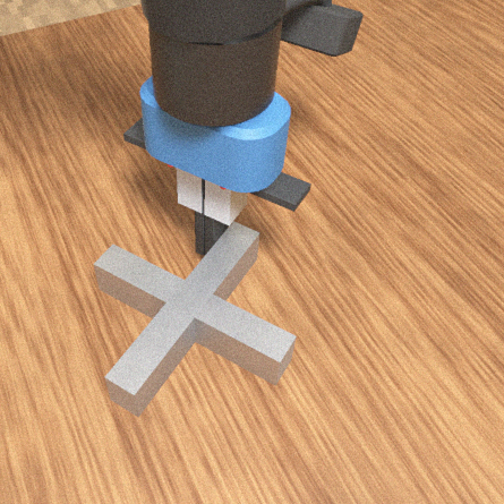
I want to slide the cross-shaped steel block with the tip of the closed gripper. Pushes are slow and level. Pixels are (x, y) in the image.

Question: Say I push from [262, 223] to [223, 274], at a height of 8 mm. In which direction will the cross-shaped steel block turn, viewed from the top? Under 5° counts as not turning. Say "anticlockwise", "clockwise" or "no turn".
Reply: no turn

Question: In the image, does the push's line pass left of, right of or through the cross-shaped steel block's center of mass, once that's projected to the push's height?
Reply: Through it

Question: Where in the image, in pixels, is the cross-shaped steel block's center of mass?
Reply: [190, 311]

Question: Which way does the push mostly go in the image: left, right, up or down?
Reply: down
